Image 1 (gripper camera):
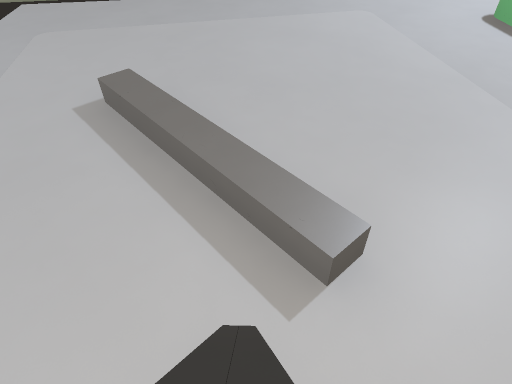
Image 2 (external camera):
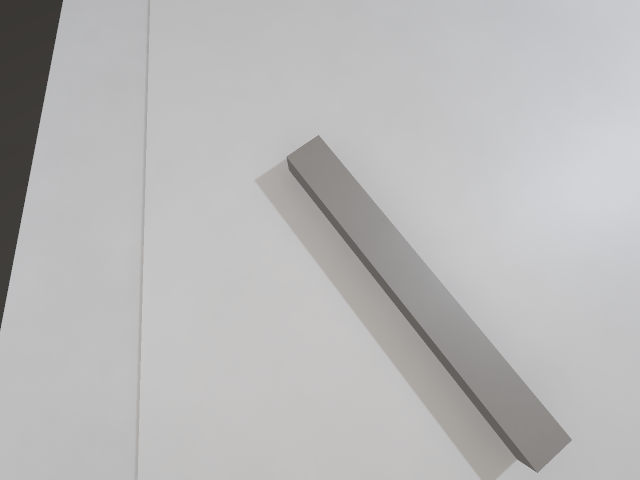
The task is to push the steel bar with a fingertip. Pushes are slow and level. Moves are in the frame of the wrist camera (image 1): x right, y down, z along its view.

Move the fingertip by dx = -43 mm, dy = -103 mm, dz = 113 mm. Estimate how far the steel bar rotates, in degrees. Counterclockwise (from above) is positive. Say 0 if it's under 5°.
0
